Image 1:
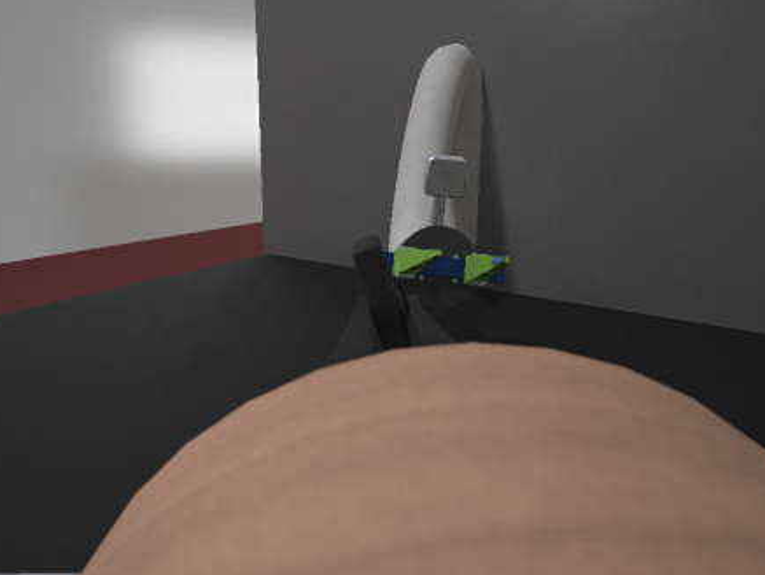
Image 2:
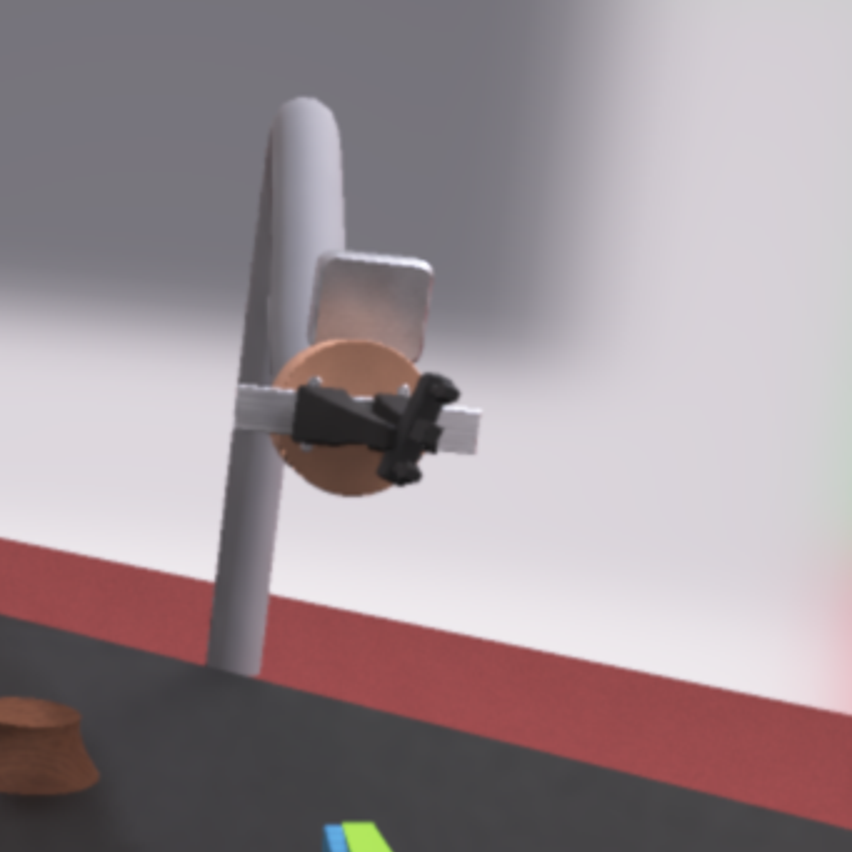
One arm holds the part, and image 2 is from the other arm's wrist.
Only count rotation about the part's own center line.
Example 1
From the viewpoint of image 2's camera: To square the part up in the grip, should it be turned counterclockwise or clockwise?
Counterclockwise
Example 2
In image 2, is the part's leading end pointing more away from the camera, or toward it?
Toward
